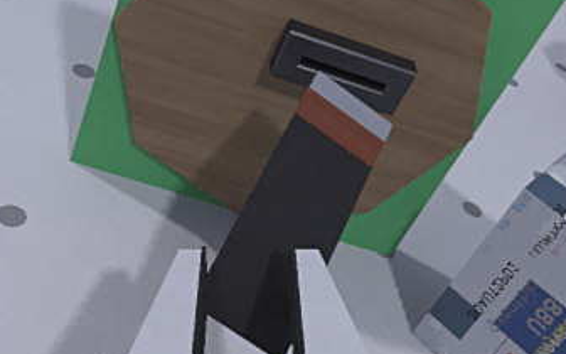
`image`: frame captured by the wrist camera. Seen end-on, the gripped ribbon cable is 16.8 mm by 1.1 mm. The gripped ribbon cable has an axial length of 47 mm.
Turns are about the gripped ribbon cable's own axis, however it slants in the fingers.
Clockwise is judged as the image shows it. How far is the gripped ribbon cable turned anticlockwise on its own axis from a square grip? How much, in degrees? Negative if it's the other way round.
-26.6
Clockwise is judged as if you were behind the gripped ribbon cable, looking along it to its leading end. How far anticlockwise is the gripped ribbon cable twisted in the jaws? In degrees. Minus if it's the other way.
-26.6
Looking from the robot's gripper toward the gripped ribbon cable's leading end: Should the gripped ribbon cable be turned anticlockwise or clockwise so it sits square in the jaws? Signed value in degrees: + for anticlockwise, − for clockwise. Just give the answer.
26.6
